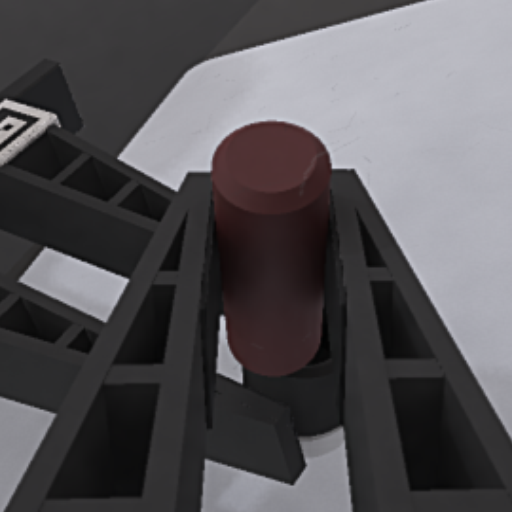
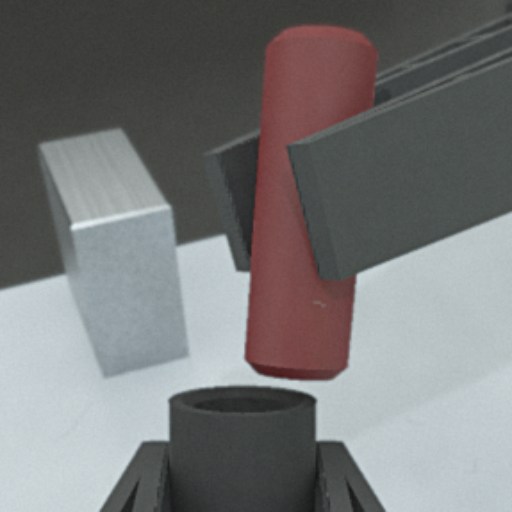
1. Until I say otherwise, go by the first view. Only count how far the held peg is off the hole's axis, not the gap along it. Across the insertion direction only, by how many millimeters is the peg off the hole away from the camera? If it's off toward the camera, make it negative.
-5 mm
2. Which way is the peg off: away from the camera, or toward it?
toward
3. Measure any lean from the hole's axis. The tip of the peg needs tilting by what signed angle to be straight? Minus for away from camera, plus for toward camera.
+5°
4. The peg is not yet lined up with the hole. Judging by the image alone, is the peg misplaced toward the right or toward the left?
Toward the left
